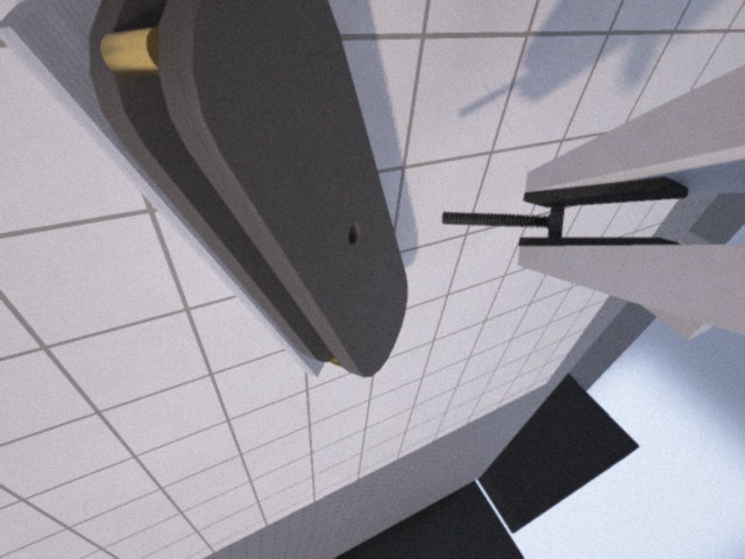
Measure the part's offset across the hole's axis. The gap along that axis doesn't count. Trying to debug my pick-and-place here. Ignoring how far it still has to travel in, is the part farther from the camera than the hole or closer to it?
Farther
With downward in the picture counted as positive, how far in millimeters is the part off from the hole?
-7 mm
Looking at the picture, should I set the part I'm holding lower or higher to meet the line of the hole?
lower
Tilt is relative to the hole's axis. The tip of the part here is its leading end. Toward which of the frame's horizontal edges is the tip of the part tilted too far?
Toward the bottom edge
